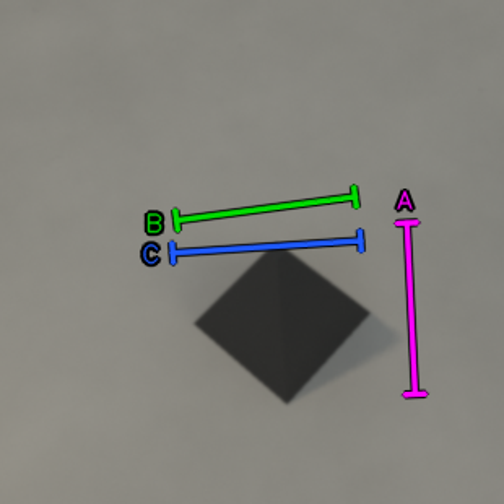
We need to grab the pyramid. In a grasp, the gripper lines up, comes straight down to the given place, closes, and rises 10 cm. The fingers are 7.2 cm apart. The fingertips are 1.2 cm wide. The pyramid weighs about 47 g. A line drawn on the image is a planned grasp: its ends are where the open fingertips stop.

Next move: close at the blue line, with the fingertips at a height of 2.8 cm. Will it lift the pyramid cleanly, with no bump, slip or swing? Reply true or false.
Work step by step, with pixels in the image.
Open fingertips: (172, 253) and (360, 240)
Way in: clear.
The fingers overlap it by 1.2 cm from their tips.
They meet a corner or a slope.
That's too steep for friction to hold.
Answer: false
